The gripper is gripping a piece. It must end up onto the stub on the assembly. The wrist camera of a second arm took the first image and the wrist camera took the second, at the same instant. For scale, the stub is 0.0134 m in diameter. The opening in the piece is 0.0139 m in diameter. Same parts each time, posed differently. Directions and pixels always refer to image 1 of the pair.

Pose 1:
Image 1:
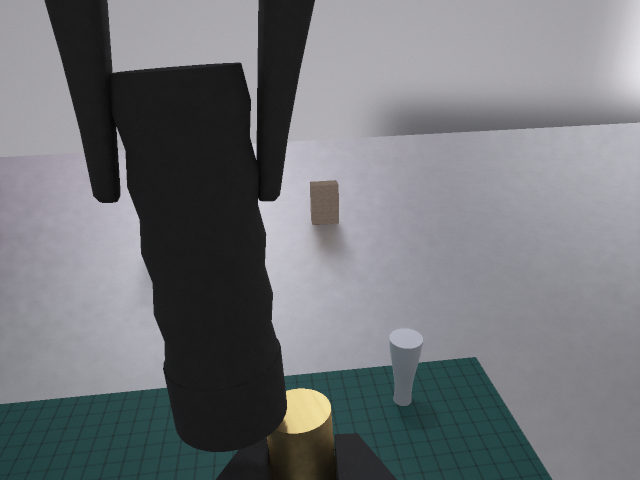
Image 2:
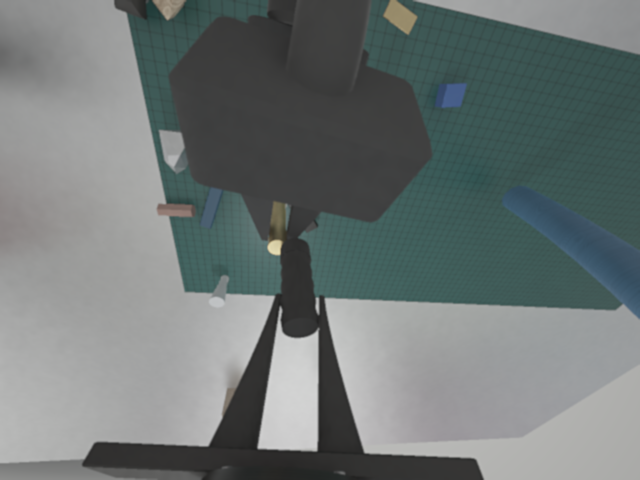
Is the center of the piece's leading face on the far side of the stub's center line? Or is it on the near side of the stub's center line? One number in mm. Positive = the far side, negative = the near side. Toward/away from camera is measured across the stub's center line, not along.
-1
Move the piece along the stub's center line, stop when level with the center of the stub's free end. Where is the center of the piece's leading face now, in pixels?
(234, 424)

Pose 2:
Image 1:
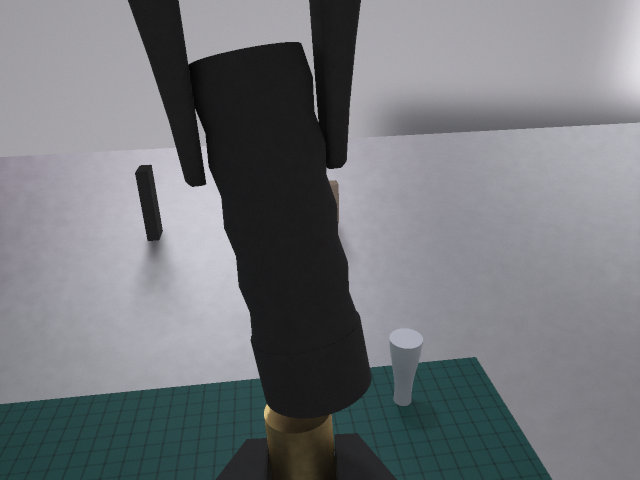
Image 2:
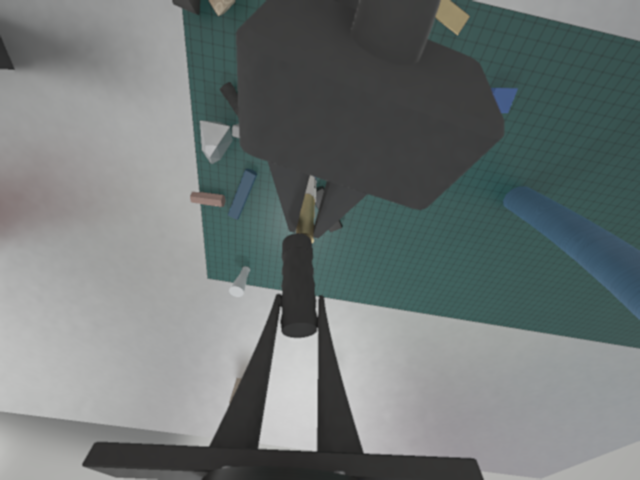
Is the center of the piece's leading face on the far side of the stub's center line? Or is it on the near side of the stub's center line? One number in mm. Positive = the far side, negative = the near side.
1
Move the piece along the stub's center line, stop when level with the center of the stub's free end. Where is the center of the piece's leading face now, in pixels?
(320, 405)

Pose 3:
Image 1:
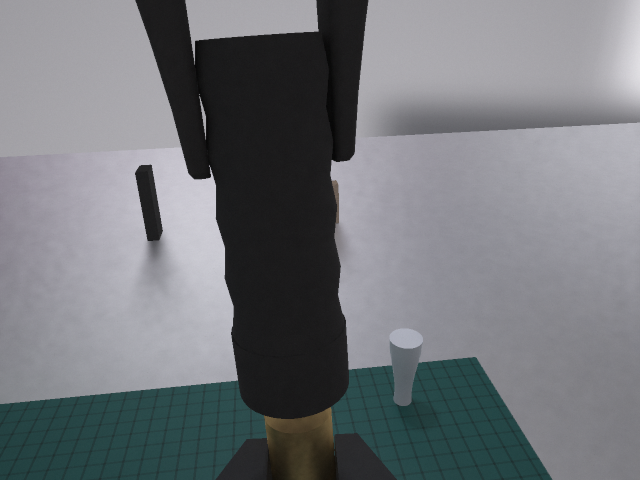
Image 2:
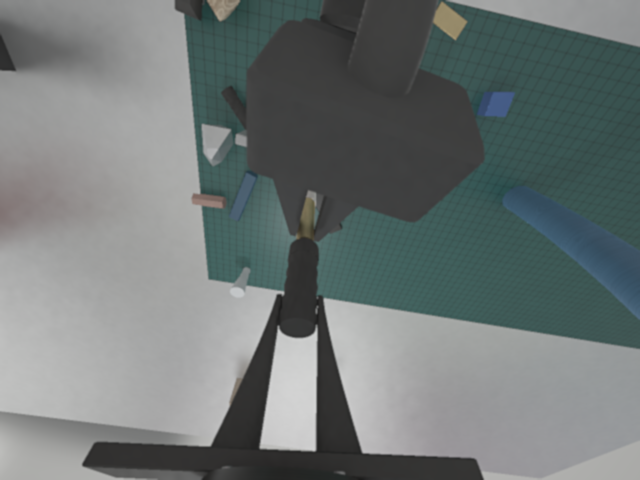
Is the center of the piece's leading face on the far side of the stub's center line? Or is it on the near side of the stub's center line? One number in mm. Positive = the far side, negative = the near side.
0
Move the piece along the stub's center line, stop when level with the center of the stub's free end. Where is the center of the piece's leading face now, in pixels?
(297, 409)

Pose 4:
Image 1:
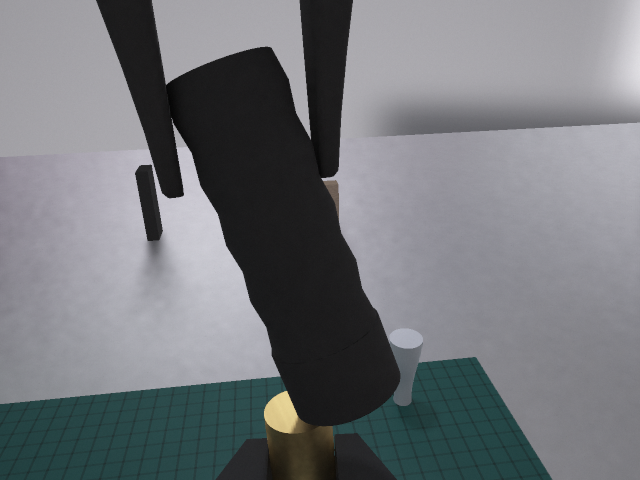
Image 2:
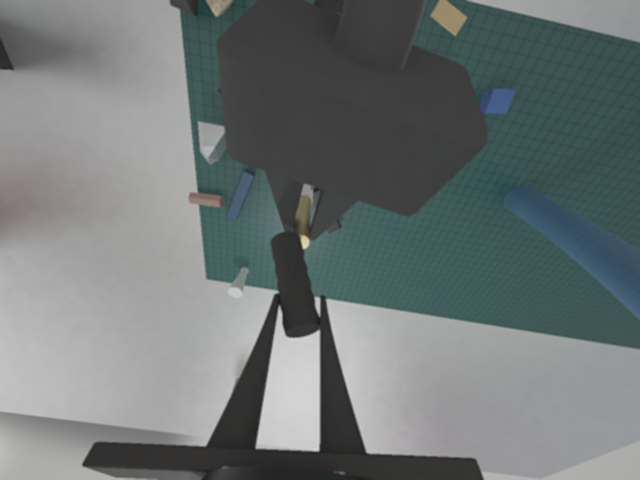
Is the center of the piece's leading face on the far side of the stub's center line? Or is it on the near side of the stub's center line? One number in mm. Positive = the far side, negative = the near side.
-2
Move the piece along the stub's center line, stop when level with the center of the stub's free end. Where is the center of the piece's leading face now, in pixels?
(349, 412)

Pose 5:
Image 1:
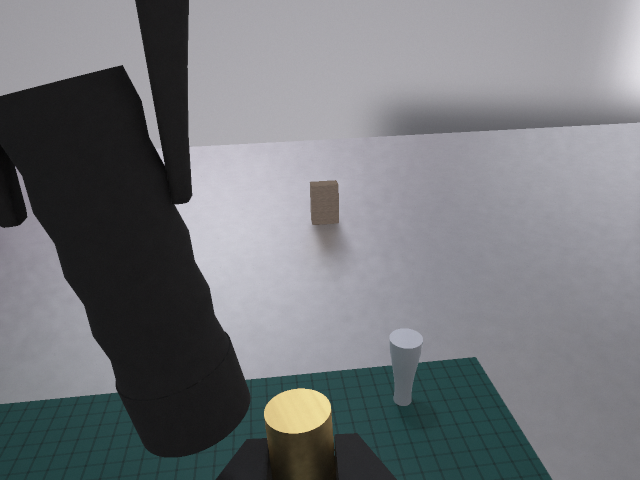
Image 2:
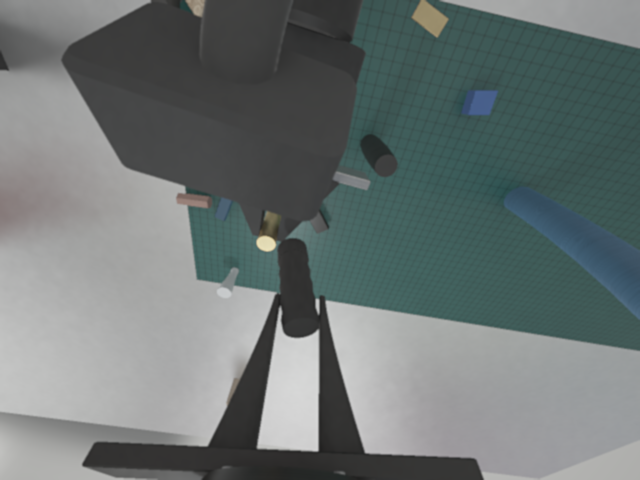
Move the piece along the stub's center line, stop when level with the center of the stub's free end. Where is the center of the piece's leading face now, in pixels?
(199, 427)
